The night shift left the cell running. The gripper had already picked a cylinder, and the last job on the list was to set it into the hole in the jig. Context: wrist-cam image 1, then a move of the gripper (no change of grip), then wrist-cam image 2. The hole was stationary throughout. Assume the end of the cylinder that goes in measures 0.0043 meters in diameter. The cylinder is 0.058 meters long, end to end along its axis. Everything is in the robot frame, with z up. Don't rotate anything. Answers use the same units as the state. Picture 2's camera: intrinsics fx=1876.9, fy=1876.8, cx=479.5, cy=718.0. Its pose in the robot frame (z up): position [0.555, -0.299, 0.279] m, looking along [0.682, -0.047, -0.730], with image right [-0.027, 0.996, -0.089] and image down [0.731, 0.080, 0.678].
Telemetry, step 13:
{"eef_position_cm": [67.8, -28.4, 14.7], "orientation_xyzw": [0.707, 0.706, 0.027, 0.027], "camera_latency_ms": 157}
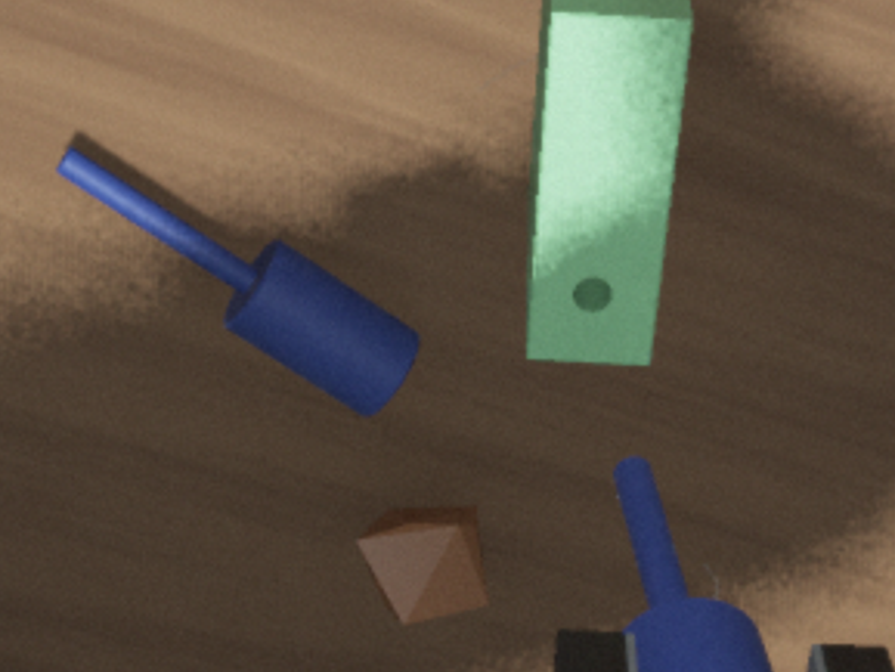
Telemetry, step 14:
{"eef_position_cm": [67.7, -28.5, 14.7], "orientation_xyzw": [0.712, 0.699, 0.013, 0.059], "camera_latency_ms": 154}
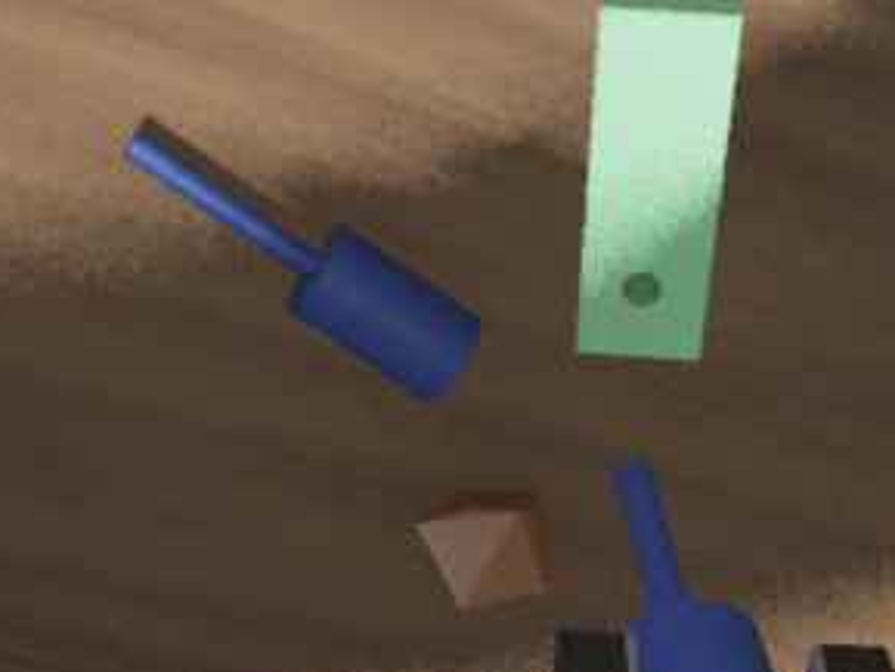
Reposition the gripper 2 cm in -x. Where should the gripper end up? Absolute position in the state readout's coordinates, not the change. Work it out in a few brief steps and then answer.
Now at [67.7, -28.5, 14.7]
Move by [-2.0, 0.0, 0.0]
x: 67.7 - 2.0 = 65.7
y: -28.5 + 0.0 = -28.5
z: 14.7 + 0.0 = 14.7
Final answer: [65.7, -28.5, 14.7]
